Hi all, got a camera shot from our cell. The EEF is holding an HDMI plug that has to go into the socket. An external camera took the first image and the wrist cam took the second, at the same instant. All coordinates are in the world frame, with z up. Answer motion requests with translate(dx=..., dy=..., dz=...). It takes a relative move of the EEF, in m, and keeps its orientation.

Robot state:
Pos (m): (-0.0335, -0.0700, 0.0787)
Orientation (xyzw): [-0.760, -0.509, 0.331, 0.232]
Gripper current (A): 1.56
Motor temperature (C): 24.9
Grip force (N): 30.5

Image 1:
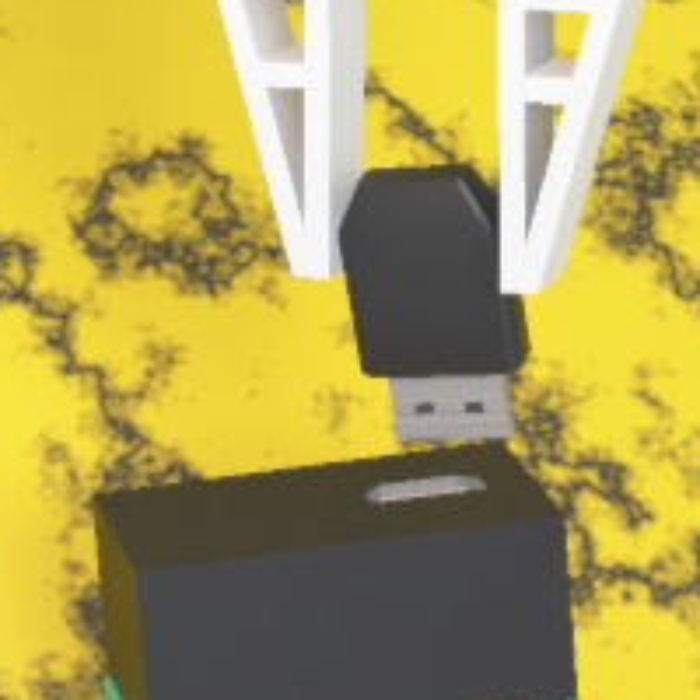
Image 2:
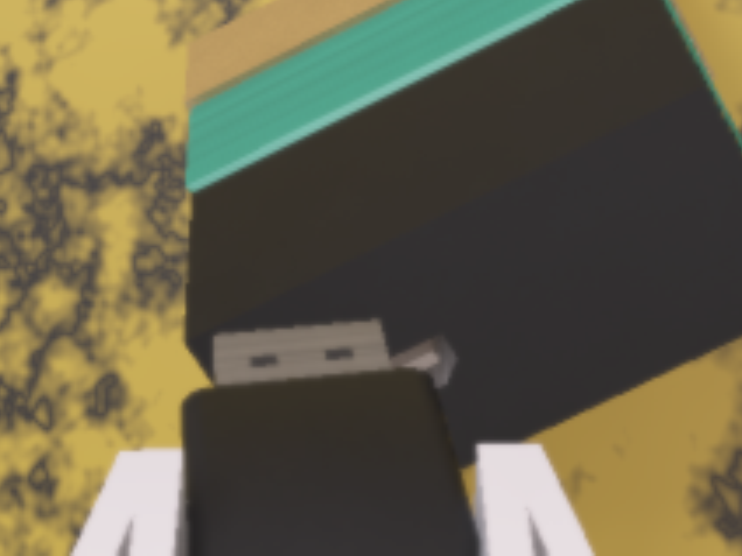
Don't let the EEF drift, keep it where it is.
translate(dx=0.0000, dy=0.0000, dz=0.0000)
